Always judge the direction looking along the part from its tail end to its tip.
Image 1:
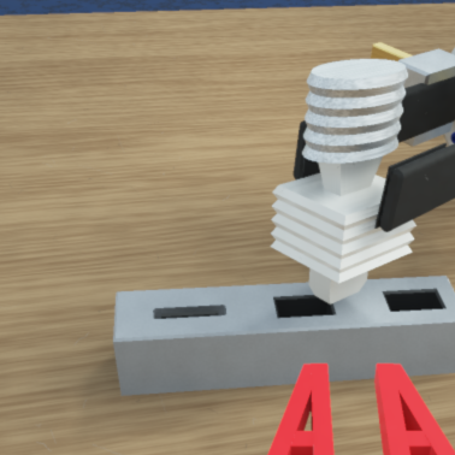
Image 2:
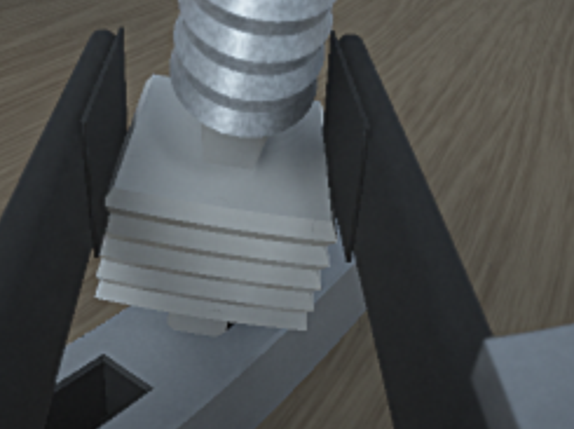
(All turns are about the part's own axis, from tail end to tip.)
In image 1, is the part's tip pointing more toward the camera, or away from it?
away

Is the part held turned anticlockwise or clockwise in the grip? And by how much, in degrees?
3° clockwise

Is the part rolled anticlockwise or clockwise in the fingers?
clockwise
